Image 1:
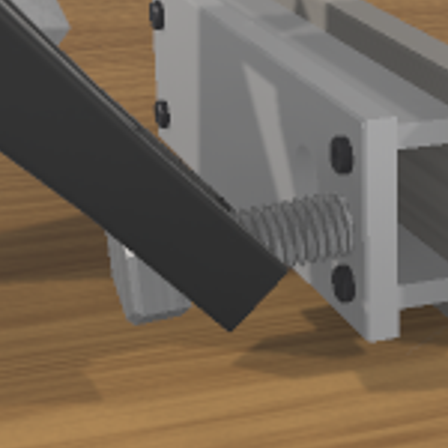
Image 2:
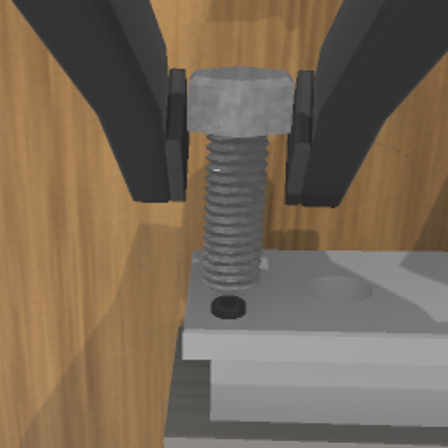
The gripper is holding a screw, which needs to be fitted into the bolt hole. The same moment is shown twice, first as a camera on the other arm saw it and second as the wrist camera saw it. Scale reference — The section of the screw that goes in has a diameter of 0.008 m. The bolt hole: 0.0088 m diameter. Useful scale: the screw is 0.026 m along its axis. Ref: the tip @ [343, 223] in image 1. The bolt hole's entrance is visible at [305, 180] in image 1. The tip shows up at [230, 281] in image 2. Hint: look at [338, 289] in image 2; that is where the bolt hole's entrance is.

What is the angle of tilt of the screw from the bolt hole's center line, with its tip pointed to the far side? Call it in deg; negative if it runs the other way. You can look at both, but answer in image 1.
-2
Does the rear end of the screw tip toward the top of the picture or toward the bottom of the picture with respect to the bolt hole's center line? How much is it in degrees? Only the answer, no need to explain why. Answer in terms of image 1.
Down, 3°
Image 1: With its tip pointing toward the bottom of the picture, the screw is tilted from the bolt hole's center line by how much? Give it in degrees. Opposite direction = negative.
-3
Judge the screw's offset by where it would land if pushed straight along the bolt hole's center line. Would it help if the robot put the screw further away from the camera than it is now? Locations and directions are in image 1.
Yes
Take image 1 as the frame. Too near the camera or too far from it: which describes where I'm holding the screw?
Too near the camera.
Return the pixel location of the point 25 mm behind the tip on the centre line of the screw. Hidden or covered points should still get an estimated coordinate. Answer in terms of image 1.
[132, 265]
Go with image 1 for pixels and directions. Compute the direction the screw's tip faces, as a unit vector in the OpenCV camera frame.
[0.91, -0.19, 0.36]
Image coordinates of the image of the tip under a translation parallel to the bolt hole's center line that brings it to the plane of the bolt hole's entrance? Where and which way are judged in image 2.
[230, 284]
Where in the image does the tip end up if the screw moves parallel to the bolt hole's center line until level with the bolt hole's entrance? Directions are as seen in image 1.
[347, 222]
